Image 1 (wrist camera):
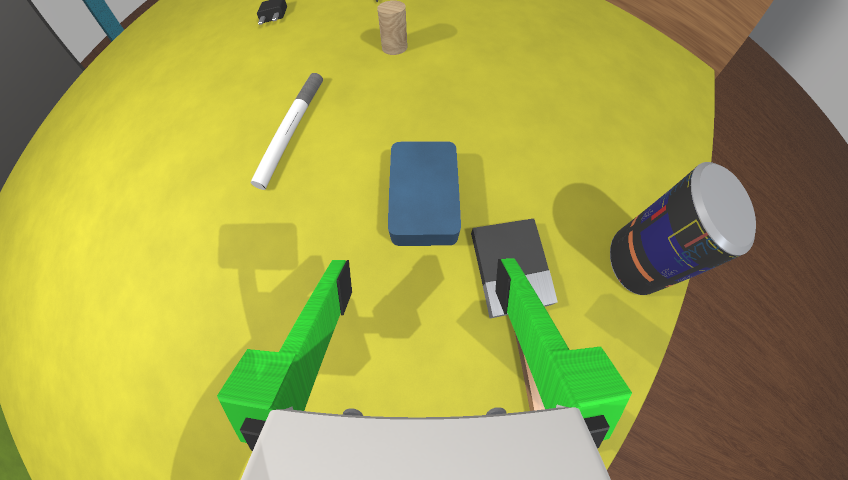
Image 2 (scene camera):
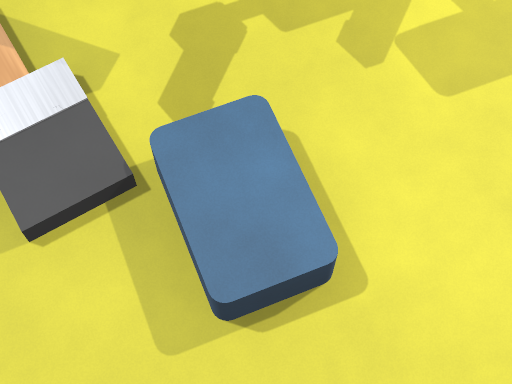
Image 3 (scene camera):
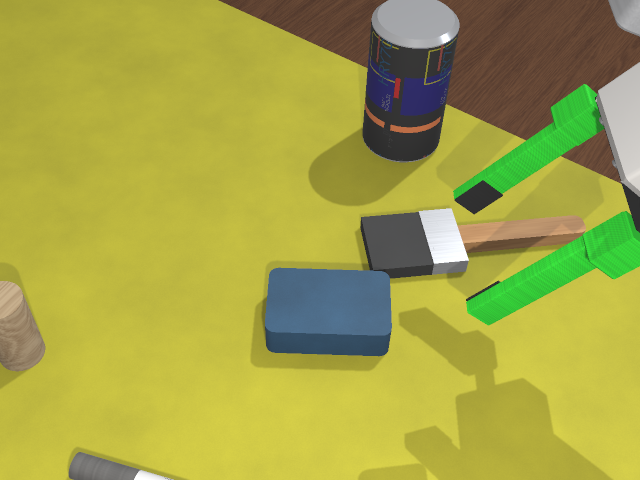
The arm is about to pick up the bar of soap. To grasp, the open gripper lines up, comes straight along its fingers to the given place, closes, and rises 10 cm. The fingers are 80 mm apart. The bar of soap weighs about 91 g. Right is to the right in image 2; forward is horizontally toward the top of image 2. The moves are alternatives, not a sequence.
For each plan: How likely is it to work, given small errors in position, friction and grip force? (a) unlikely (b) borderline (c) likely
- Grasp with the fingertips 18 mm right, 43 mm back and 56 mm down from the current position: b
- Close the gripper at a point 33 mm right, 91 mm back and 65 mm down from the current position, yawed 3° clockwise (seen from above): c
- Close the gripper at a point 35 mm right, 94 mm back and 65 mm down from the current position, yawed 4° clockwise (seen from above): c
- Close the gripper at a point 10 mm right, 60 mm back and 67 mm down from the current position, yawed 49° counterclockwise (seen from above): a
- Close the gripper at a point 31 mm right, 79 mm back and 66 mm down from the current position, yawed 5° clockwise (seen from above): c
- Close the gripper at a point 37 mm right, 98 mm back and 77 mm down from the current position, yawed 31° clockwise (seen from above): a
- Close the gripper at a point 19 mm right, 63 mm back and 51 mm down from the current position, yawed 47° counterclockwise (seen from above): a
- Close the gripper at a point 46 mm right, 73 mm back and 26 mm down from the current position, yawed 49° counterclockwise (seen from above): a
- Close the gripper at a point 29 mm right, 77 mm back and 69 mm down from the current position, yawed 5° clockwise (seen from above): c
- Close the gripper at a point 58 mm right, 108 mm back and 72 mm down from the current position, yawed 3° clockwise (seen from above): a
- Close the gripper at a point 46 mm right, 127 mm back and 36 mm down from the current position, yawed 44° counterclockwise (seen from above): a
